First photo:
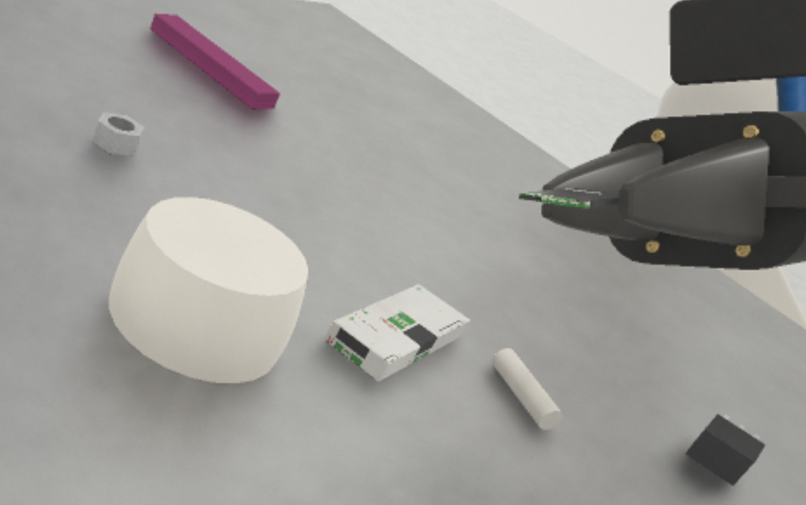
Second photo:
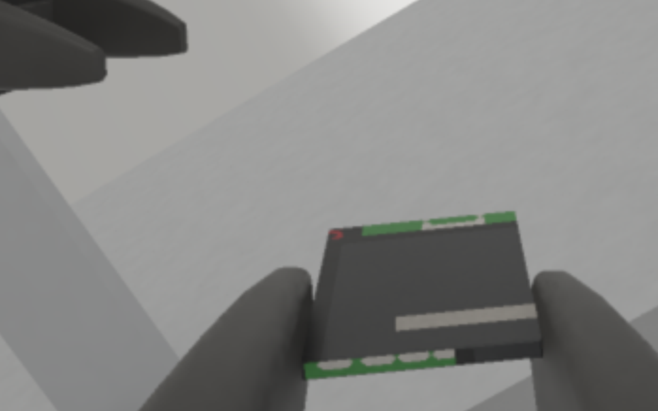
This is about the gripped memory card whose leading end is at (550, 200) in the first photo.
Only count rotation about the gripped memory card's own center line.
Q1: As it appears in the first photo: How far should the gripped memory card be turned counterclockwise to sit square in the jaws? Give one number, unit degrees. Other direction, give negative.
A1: 7

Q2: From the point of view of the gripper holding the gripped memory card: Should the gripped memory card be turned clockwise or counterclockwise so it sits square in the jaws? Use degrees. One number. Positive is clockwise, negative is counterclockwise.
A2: 7

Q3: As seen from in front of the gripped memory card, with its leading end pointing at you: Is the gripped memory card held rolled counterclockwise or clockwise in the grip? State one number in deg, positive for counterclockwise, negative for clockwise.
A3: -7
